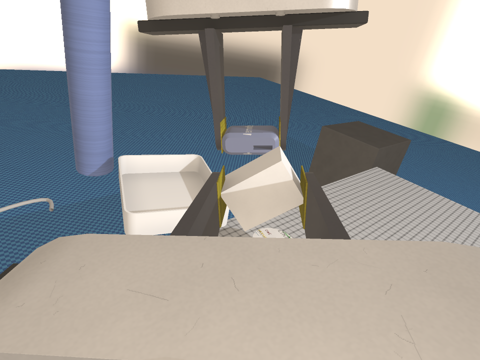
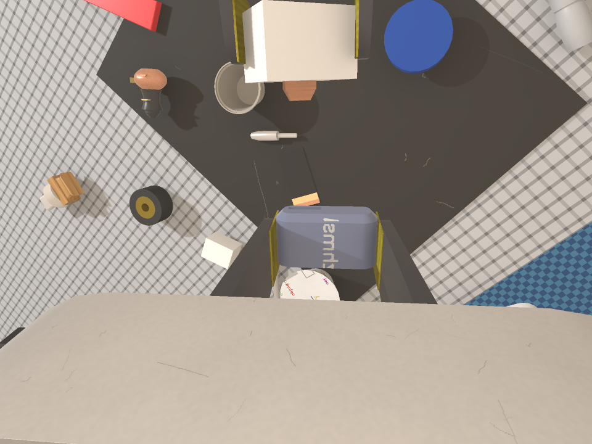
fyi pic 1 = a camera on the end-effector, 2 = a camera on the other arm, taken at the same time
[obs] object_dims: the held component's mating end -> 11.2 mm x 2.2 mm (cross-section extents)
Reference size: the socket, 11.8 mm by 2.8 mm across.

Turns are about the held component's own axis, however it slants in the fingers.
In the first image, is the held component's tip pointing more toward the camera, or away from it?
Away

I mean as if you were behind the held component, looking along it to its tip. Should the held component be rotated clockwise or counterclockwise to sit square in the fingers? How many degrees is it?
Clockwise, 30 degrees

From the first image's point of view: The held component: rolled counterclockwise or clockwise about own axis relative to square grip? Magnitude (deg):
Counterclockwise, 30 degrees
